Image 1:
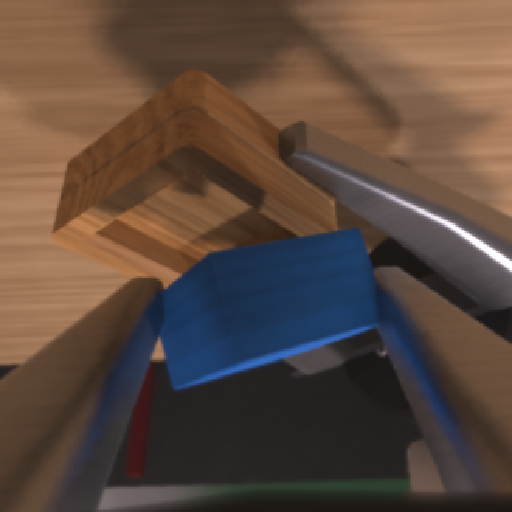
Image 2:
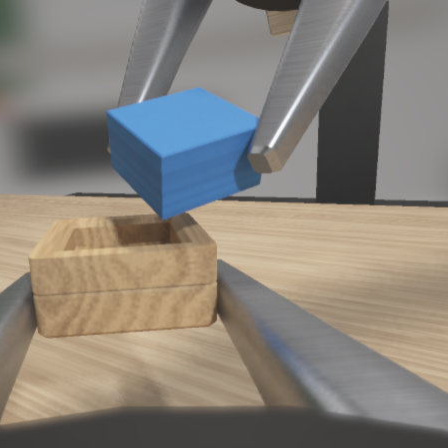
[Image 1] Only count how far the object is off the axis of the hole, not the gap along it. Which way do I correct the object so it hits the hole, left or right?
left
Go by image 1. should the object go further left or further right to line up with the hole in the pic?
further left
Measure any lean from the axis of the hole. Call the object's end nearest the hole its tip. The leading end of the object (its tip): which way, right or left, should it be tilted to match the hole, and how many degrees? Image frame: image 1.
Right, 17.3°
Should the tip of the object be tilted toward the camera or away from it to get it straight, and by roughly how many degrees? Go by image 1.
Away from the camera, 19.4°
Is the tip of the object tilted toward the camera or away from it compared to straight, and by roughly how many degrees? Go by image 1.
Toward the camera, 19.4°
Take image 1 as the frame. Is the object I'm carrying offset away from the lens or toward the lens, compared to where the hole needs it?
It's offset toward the lens.
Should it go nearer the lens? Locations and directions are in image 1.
No
